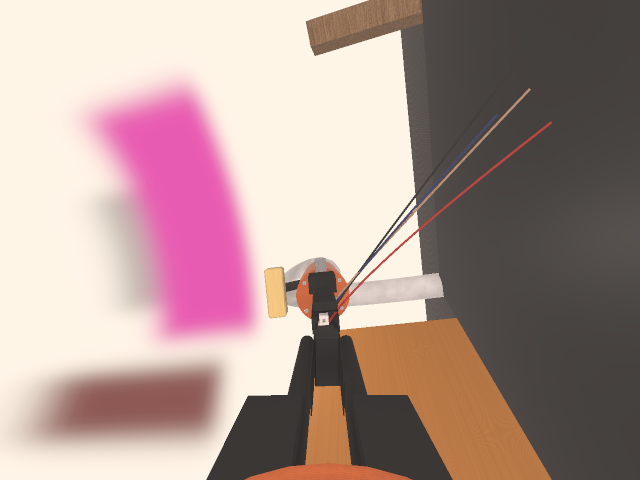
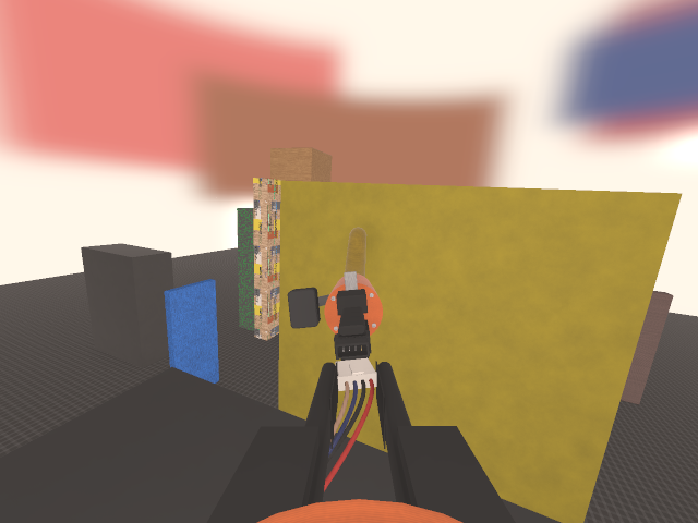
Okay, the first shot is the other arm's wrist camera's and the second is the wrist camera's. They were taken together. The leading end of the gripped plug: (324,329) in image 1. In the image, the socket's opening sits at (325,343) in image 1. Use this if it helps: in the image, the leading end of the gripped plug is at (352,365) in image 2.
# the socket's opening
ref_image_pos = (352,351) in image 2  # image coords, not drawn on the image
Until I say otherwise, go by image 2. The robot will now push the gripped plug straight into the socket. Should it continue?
Not yet. Swing the gripped plug's tail end 9° left, pivoting on its leading end. Then slide it straight in.
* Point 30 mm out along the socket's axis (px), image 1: (324,327)
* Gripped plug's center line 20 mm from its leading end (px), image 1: (324,324)
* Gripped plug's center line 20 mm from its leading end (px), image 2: (357,379)
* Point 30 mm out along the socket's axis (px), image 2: (351,368)
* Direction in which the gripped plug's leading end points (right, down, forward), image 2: [-0.14, 0.00, 0.99]
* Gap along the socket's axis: 24.9 mm
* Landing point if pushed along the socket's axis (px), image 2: (352,351)
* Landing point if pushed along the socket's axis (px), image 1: (325,343)
